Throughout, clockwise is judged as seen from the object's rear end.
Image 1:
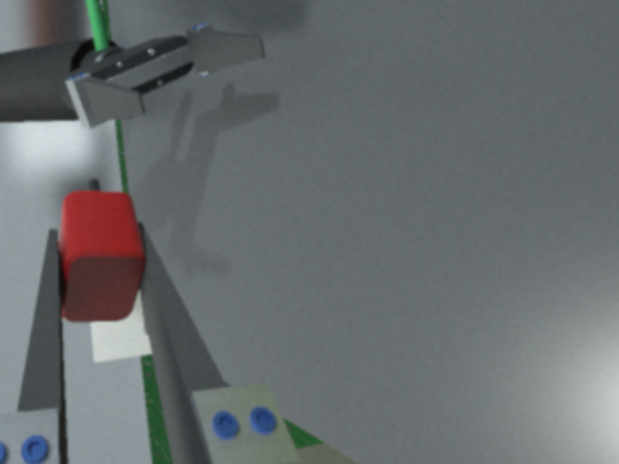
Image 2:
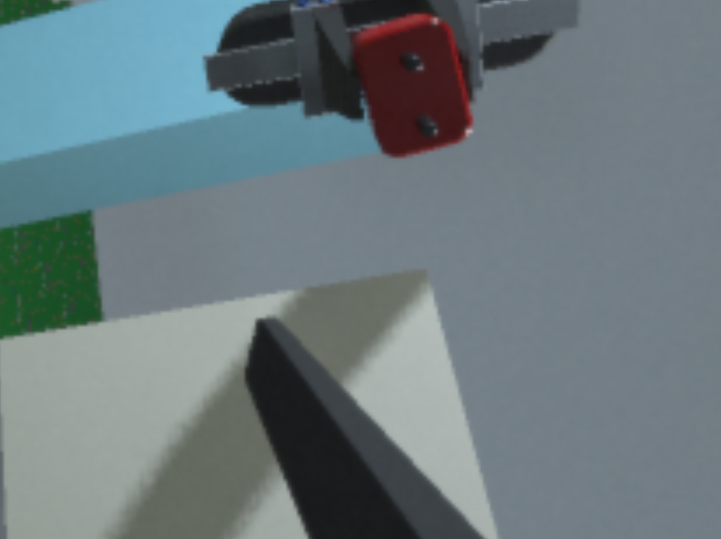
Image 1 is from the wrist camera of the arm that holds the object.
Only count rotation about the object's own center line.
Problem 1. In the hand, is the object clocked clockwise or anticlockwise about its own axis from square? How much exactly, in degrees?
clockwise, 7°
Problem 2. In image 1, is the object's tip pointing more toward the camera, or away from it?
away
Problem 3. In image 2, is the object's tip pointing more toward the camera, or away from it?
toward
